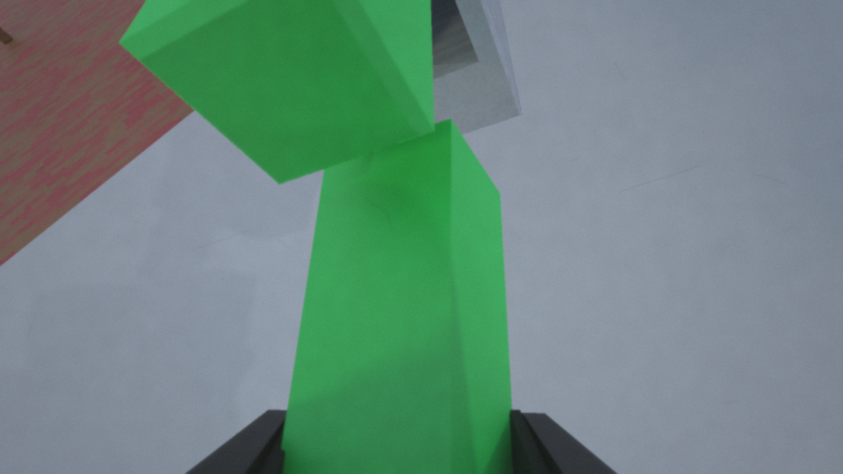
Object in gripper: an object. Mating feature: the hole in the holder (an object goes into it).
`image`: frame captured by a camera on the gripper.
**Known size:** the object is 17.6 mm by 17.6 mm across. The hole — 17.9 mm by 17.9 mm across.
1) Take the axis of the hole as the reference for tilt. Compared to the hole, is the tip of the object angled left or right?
Right.
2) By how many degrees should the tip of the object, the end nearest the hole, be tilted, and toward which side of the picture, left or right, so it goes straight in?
1.9° to the left
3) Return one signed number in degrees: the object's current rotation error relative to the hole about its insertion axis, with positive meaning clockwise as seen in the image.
-2.4
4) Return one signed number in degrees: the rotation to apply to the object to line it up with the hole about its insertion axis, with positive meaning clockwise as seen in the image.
2.4
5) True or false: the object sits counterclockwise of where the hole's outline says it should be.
True.
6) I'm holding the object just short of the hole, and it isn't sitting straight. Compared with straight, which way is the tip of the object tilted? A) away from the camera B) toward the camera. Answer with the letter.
B
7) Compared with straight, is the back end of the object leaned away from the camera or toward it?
Away from the camera
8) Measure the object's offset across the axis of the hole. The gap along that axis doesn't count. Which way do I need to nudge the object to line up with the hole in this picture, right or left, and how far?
Left, 1 mm
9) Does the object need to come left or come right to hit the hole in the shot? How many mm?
Left, 1 mm
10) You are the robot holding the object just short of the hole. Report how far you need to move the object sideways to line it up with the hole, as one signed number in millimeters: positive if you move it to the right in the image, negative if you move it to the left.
-1 mm
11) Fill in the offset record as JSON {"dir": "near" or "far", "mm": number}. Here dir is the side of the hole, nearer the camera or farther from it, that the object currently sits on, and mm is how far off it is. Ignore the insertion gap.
{"dir": "far", "mm": 2}
